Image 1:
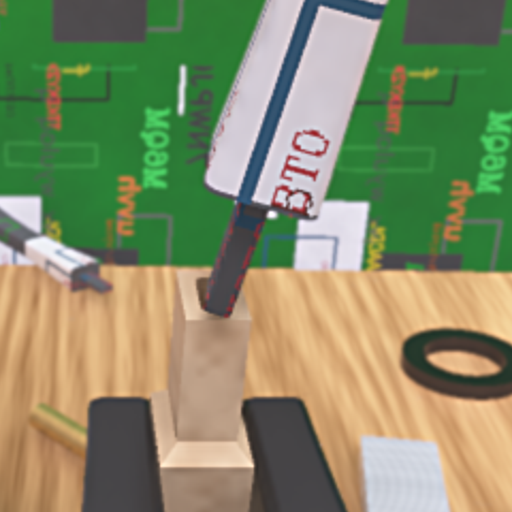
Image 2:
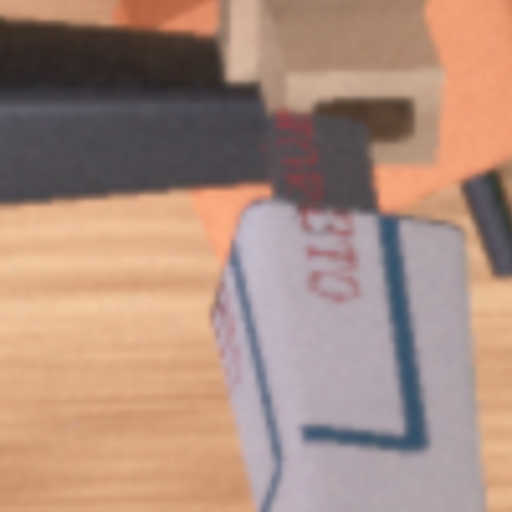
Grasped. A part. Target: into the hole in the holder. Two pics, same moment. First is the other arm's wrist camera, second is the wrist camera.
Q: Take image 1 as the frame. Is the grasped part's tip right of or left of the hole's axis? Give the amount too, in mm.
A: 0.6 mm right
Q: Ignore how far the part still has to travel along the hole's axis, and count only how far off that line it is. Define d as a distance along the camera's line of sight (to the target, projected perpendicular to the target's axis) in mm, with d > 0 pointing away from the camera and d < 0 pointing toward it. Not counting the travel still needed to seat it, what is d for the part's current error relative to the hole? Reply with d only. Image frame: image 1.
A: -2.8
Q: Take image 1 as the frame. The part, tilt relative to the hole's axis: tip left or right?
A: left
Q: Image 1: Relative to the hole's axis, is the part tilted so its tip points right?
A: no
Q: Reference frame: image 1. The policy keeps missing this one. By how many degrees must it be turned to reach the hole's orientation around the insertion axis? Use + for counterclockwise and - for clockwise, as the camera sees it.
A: 11°
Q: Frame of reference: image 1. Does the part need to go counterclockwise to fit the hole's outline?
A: Yes
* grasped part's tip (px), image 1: (218, 300)
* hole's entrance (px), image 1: (212, 294)
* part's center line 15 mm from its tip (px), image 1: (273, 146)
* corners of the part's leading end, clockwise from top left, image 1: (207, 281), (233, 289), (230, 320), (202, 312)
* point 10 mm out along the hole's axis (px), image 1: (221, 193)
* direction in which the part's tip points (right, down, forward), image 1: [-0.21, 0.82, 0.53]
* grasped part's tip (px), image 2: (315, 132)
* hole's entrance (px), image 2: (363, 120)
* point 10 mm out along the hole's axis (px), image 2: (389, 203)
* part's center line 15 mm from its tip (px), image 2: (342, 313)
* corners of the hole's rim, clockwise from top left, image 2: (312, 99), (416, 96), (413, 141), (310, 144)
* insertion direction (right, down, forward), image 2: [-0.09, -0.67, 0.74]
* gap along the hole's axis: 1.1 mm
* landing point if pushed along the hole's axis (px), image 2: (312, 123)
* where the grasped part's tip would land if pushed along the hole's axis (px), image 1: (217, 310)
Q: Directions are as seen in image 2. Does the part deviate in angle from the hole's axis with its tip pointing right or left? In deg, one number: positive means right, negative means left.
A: +5
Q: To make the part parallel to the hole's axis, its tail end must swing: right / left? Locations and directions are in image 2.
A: right
